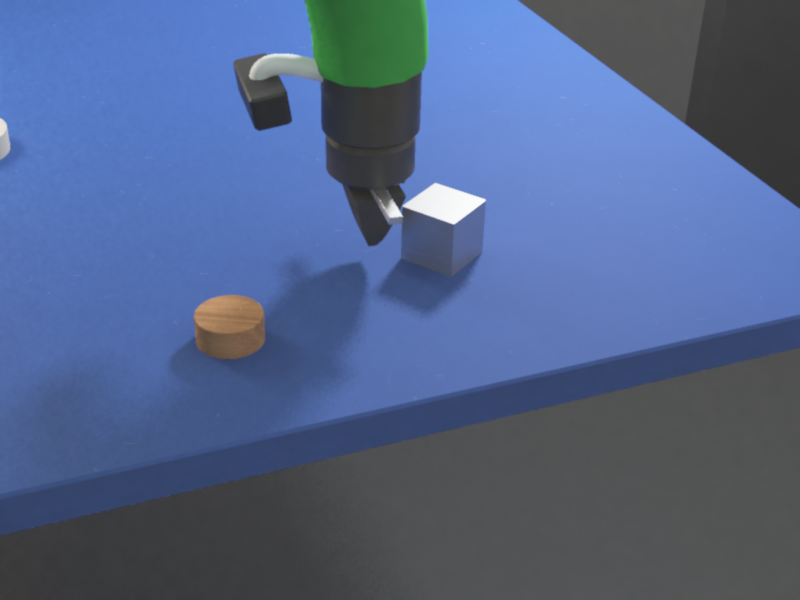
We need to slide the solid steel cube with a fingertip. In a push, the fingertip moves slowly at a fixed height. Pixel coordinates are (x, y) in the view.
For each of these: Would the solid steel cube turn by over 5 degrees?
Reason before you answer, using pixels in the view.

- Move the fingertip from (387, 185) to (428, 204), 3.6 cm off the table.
Center of mass: (443, 229)
The line of the push goes through the center of mass.
That leaves almost no lever to turn it.
Answer: No
